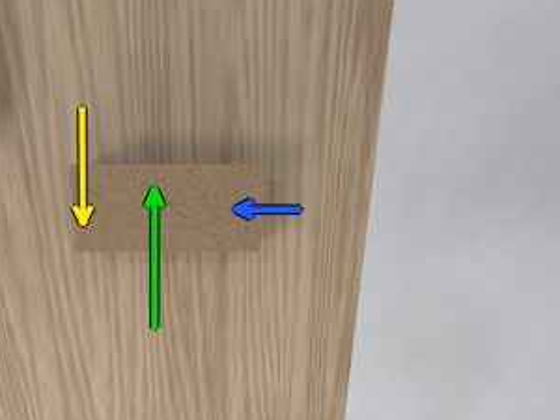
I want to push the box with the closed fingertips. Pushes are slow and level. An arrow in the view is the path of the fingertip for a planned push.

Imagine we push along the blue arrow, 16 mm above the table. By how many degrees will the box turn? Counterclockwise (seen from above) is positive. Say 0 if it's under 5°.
0
